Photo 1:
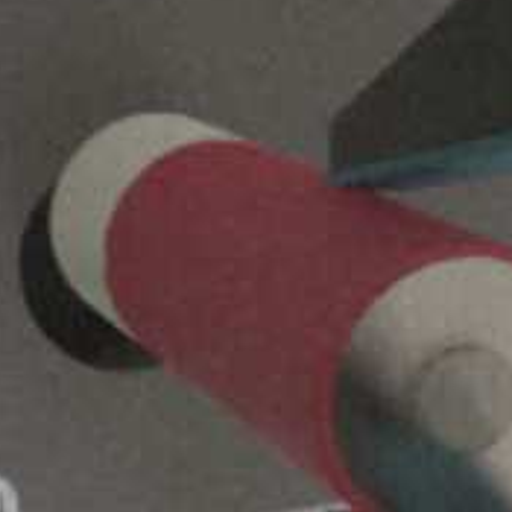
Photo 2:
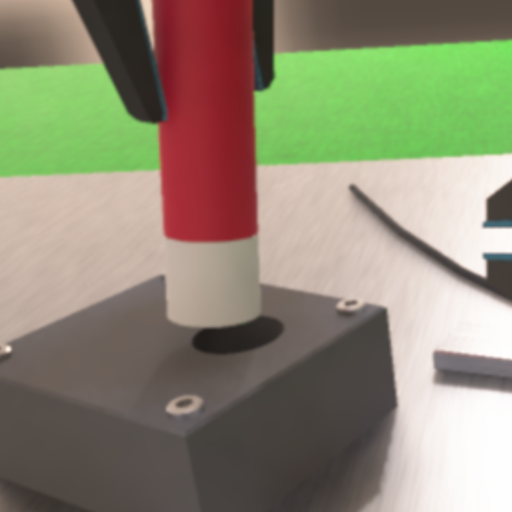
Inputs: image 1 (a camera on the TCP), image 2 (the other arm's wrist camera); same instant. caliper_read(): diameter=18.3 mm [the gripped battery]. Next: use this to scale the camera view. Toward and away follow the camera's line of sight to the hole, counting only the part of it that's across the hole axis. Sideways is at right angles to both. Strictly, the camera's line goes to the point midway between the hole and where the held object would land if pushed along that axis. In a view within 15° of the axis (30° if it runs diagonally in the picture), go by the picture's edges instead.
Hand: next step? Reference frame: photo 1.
Swing the gripped battery's back end 9.0° up in the image, pivoting on its leading end. Move the gripped battery 4 mm down in the image and 1 mm toward the camera. Then guide it straight in.
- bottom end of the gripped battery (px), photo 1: (155, 219)
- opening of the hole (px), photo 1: (125, 265)
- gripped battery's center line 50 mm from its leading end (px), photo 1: (369, 342)
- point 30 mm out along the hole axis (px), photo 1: (230, 273)
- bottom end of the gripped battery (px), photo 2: (215, 315)
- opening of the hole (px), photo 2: (238, 334)
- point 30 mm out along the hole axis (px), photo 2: (214, 198)
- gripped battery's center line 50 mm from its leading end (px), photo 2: (205, 68)
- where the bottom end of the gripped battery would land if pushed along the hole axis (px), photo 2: (219, 340)
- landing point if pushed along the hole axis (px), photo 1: (137, 219)
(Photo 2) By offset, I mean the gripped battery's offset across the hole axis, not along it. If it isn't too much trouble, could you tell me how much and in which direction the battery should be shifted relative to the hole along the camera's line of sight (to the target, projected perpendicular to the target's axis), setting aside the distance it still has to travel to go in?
1 mm away from the camera
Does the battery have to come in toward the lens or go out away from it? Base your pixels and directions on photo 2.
out
